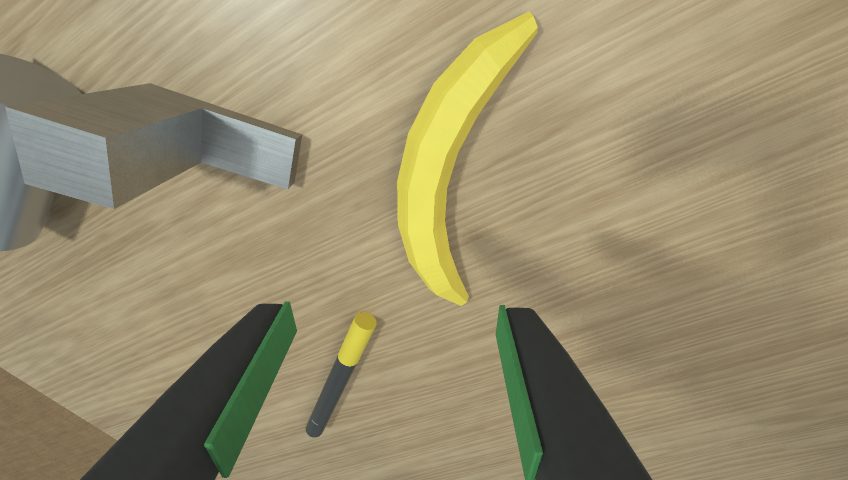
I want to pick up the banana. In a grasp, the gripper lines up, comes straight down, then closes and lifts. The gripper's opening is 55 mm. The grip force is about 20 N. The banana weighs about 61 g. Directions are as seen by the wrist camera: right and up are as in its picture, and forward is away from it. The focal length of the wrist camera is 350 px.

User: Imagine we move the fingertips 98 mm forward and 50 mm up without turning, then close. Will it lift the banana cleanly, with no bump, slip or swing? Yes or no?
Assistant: Yes
